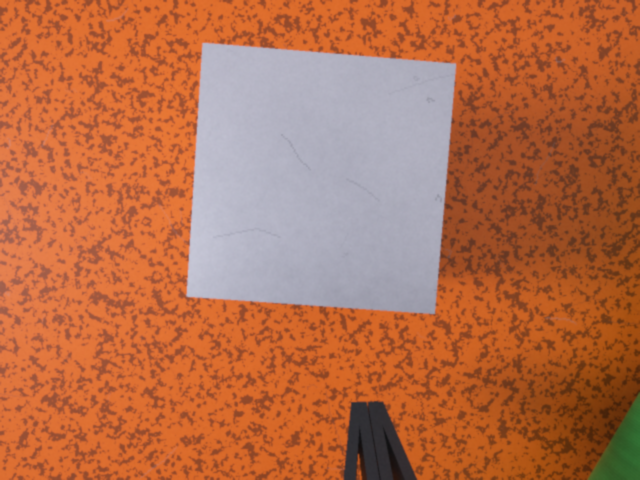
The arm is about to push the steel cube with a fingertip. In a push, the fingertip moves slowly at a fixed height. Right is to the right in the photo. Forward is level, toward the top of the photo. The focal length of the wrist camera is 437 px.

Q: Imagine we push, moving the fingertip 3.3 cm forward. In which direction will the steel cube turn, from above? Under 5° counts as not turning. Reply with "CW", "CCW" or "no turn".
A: CCW

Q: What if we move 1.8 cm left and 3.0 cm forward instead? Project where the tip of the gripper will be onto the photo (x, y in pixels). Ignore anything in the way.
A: [273, 260]

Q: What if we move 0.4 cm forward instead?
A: [366, 392]
